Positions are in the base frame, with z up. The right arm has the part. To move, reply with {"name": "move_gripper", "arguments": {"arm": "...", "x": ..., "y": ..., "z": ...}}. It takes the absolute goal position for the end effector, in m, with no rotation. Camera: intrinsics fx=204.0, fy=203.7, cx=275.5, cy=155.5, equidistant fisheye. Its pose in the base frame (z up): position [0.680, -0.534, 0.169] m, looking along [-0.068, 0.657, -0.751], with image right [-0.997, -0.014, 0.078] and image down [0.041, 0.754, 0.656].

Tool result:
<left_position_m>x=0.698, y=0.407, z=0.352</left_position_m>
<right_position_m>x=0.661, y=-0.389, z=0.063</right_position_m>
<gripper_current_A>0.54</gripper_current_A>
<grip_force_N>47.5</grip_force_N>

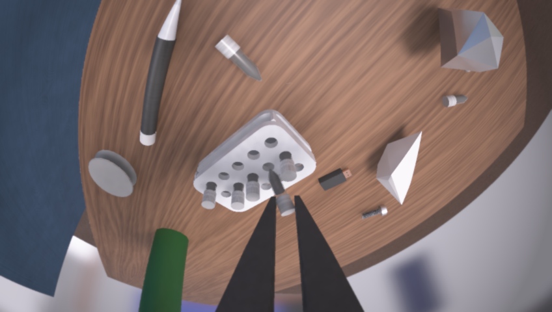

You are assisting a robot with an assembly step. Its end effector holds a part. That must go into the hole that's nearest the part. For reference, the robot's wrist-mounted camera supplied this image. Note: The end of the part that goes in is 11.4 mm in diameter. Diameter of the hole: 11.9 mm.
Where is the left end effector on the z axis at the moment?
0.352 m
